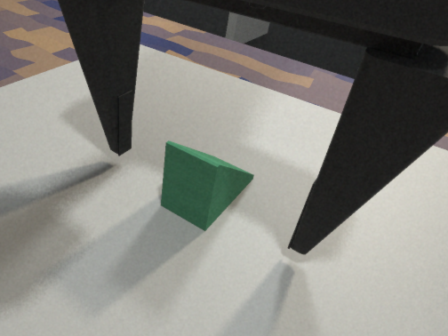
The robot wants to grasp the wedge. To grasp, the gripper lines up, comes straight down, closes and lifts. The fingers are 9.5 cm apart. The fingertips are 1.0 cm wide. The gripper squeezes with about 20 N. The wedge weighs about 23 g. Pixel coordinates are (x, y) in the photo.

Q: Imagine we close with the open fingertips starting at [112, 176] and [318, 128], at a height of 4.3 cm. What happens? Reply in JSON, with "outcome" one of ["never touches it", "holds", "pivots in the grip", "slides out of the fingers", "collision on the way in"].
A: {"outcome": "never touches it"}
